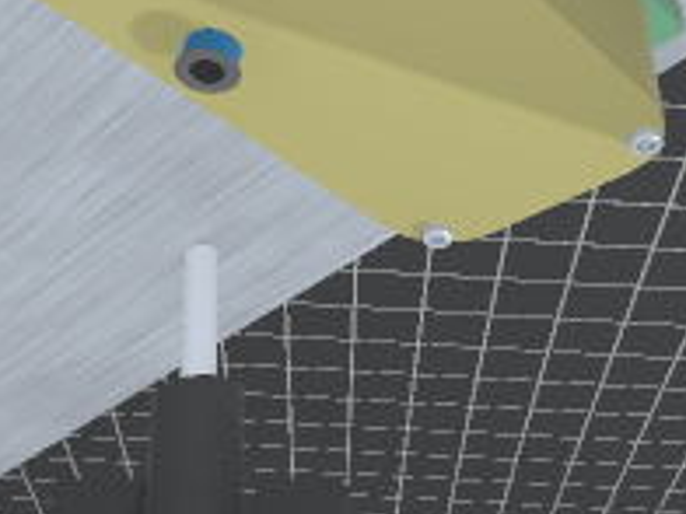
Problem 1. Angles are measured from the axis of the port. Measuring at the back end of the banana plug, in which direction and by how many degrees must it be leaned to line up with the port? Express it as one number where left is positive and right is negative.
+10°

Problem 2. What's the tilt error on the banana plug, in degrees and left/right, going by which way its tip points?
10° left

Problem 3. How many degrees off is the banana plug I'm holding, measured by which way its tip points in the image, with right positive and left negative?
-10°

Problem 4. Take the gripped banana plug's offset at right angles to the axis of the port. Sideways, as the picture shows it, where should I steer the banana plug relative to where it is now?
Further left

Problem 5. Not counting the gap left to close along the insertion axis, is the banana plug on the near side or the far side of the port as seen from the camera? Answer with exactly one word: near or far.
far
